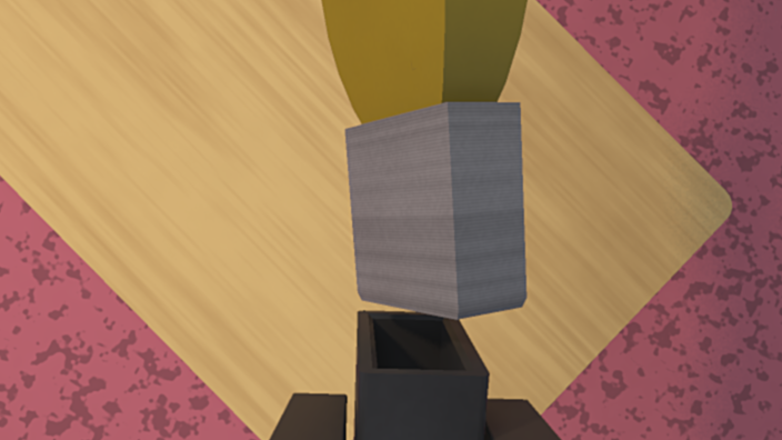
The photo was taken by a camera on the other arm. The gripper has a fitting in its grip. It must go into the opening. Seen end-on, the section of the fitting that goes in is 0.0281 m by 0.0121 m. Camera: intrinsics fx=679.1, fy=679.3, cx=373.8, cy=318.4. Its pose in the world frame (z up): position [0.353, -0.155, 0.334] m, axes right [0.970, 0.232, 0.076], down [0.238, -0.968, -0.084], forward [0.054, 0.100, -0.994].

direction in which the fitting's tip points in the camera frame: [0.07, 0.98, 0.18]
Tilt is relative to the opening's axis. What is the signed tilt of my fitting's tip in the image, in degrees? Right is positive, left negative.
7°
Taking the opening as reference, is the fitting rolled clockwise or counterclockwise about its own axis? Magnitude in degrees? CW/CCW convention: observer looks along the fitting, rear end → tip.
counterclockwise, 29°
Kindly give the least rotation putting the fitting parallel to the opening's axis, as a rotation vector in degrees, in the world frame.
[5, 3, -6]
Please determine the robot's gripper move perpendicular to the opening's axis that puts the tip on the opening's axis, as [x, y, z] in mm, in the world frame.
[-2.8, -0.2, -1.3]
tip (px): (435, 303)
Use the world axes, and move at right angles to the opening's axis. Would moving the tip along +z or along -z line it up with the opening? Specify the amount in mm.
-z, 1 mm
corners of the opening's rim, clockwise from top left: (372, 314), (442, 316), (468, 369), (377, 366)
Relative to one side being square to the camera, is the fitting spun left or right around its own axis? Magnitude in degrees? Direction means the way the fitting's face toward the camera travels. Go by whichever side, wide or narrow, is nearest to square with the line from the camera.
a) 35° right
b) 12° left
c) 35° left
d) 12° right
a
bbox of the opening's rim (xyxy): [372, 314, 468, 369]
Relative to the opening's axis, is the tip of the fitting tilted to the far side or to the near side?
near side
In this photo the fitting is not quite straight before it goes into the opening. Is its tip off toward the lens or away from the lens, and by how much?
Toward the lens, 4°
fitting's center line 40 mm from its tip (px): (419, 32)
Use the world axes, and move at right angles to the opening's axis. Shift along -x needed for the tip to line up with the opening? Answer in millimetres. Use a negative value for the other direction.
+3
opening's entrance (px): (414, 338)
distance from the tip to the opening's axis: 3 mm
